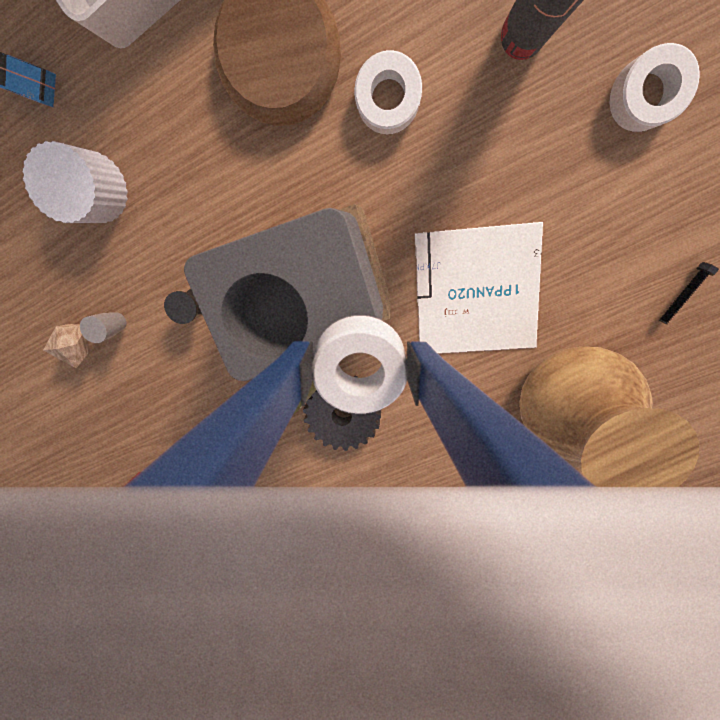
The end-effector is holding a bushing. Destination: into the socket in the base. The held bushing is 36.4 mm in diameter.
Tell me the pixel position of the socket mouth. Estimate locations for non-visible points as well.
(264, 317)
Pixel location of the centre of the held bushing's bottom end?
(360, 357)
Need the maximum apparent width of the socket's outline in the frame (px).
91 px
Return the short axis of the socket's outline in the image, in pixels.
82 px
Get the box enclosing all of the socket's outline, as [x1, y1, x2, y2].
[221, 273, 307, 359]
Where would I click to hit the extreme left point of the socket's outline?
(221, 317)
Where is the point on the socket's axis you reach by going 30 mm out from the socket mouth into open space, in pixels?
(237, 336)
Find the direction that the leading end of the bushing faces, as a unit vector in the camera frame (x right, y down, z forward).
[0.00, -0.45, 0.89]
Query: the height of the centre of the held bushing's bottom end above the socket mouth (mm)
4.8 mm
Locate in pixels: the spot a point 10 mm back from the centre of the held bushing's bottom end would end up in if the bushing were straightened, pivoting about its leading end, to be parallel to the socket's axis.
(357, 366)
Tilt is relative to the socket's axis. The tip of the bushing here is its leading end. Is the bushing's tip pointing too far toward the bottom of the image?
No
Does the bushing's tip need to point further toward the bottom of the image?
Yes
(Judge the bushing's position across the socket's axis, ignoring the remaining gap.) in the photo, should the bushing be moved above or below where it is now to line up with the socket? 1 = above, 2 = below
1
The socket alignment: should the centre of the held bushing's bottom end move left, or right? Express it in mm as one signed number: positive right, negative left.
-40.1
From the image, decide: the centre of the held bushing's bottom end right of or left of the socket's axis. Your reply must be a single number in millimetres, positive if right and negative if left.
40.1
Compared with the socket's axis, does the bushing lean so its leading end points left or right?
left
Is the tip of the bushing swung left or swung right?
It's swung left.
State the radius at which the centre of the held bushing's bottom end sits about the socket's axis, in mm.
42.8 mm
